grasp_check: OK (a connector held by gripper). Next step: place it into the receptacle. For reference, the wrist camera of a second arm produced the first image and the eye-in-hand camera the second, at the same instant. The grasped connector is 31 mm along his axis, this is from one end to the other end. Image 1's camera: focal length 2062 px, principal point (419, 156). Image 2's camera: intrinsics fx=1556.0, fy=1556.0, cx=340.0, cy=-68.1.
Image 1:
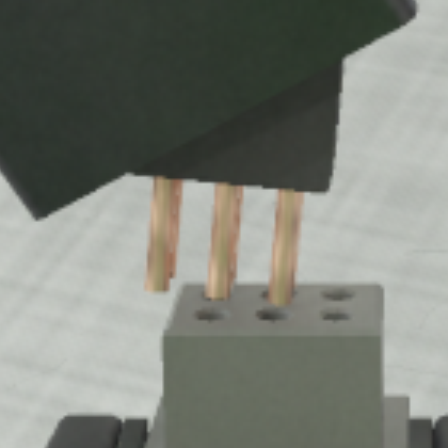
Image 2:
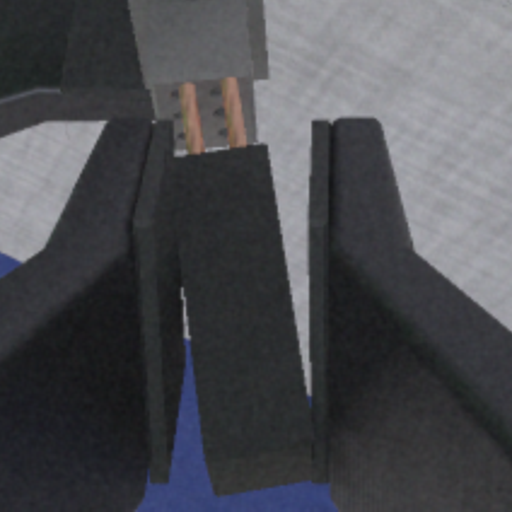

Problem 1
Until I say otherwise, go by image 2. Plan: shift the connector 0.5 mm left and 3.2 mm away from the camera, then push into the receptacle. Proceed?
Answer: No. Swing the connector's back end 5° left and 6° toward the camera, pivoting on its tip. Then make that move, and guide it straight in.
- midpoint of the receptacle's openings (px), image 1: (276, 304)
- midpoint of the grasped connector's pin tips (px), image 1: (220, 288)
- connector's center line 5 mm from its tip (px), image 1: (228, 203)
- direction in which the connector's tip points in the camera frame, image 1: [-0.10, 0.98, 0.18]
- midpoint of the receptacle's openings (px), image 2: (205, 115)
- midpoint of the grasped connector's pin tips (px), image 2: (210, 102)
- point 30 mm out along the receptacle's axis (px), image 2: (221, 459)
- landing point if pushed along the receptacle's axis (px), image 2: (210, 95)
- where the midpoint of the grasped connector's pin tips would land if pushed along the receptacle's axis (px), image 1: (221, 300)
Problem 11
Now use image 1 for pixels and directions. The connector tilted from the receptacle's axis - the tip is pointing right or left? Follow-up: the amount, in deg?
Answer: left, 6°
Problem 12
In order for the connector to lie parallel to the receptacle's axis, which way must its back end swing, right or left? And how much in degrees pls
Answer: left, 6°
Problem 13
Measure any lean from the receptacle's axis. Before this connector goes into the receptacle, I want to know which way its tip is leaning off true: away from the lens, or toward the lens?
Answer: Toward the lens
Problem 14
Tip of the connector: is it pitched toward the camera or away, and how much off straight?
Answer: Toward, 4°
